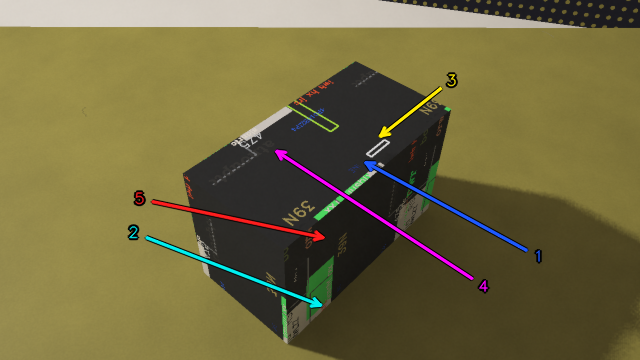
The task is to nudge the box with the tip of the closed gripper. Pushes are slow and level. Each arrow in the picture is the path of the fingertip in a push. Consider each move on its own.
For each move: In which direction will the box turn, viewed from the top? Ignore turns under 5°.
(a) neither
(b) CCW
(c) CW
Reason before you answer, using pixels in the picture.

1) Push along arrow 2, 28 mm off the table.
Center of mass: (323, 193)
Path: (147, 237) to (320, 305)
Looking along the push, its line passes 47 mm right of the center of mass.
Pushing on the right turns it counterclockwise.
Answer: b

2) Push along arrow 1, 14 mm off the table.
Center of mass: (323, 193)
Path: (526, 250) to (366, 162)
Looking along the push, its line passes 38 mm right of the center of mass.
Pushing on the right turns it counterclockwise.
Answer: b
